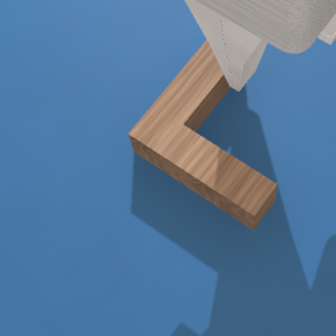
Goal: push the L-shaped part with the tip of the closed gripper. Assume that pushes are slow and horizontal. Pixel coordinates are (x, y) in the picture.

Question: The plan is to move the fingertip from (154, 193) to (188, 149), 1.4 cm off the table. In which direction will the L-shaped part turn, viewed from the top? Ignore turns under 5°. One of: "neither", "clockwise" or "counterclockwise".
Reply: neither
